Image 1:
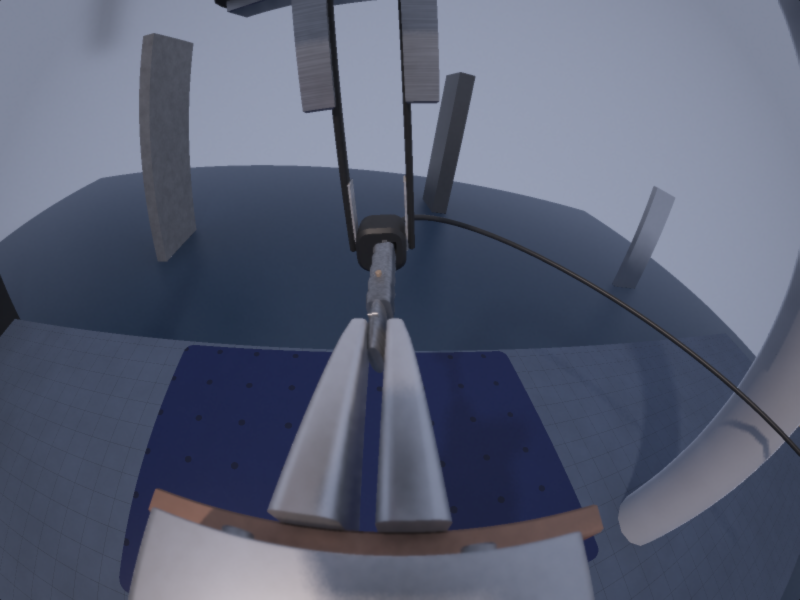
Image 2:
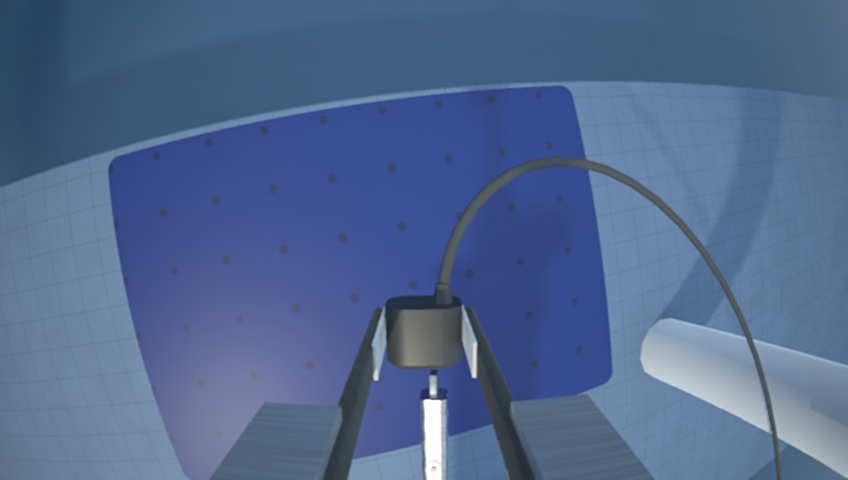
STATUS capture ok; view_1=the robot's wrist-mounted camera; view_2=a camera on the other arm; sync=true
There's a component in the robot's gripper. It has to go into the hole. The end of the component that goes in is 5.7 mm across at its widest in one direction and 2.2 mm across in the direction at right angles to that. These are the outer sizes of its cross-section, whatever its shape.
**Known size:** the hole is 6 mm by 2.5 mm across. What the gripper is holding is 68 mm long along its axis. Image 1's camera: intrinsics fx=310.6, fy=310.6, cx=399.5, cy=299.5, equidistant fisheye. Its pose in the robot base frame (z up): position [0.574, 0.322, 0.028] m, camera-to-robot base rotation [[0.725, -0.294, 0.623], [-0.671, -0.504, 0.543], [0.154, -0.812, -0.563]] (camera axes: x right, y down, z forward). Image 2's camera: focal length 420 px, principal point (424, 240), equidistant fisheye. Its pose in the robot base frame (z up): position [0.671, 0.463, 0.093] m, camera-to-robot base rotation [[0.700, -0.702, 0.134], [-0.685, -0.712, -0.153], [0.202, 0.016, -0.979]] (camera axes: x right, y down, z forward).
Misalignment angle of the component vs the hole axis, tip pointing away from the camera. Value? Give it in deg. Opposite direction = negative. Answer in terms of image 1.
0
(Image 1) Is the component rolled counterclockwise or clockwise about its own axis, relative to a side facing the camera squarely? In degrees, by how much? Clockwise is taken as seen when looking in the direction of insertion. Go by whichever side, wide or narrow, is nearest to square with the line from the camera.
counterclockwise, 16°
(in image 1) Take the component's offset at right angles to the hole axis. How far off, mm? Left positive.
3.7 mm
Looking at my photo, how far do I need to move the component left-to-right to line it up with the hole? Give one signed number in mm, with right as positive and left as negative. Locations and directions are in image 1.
+3.7 mm
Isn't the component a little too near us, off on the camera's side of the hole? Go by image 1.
Yes
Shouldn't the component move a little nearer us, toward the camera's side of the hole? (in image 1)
No
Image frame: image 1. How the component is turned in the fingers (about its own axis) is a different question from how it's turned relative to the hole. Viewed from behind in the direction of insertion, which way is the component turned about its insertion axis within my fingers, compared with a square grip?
Anticlockwise
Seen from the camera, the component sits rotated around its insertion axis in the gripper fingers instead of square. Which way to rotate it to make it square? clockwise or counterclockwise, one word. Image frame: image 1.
clockwise
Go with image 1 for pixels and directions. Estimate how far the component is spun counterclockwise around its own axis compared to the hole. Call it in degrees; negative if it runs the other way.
7
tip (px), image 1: (385, 245)
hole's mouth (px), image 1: (393, 247)
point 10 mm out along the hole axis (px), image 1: (393, 258)
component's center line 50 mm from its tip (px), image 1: (379, 317)
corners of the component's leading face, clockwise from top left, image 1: (381, 240), (386, 239), (389, 250), (384, 251)
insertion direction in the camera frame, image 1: [0.00, -0.59, 0.80]
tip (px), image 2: (433, 372)
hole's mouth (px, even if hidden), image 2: (443, 360)
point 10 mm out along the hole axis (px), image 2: (444, 388)
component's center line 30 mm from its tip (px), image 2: (435, 452)
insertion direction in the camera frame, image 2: [-0.02, -1.00, -0.05]
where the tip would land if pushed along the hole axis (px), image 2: (433, 363)
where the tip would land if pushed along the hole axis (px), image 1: (385, 242)
